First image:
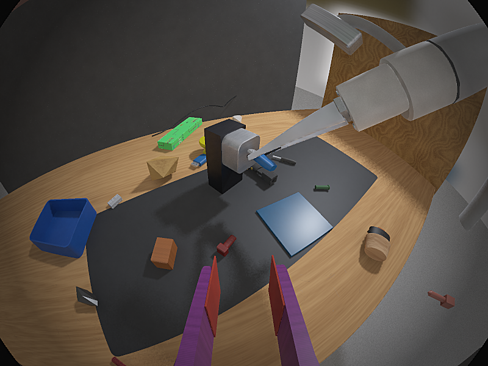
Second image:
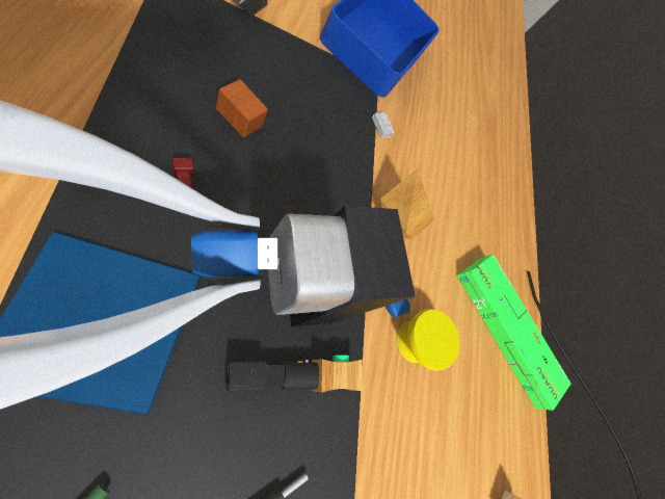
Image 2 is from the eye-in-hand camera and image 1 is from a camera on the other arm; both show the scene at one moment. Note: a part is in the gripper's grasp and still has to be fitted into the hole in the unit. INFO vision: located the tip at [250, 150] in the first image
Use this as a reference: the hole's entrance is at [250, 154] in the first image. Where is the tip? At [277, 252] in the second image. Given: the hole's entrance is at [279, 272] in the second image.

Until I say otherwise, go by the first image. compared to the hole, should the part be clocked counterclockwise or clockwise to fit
counterclockwise
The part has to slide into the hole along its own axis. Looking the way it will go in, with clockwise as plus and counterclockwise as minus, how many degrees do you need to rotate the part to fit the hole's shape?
-27°
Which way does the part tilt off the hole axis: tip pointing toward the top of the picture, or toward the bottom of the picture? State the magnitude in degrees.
10 degrees up
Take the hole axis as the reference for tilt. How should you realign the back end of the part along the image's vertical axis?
Tilt it up
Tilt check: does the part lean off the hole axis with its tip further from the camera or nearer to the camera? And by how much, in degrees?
5 degrees nearer
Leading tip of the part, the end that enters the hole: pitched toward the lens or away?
Toward the lens
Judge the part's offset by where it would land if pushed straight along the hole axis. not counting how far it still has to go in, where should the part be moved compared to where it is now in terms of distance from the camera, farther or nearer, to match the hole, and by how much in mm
farther, 12.0 mm
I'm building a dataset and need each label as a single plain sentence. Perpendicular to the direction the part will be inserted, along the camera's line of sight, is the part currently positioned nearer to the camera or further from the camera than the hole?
It is positioned nearer to the camera.
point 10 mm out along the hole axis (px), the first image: [256, 158]
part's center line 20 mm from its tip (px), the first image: [262, 159]
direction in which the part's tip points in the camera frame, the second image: [0.96, -0.02, 0.27]
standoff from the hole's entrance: 0.39 cm
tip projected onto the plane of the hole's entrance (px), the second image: [285, 252]
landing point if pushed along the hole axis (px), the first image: [247, 149]
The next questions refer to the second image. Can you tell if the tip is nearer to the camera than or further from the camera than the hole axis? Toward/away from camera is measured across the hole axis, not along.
nearer
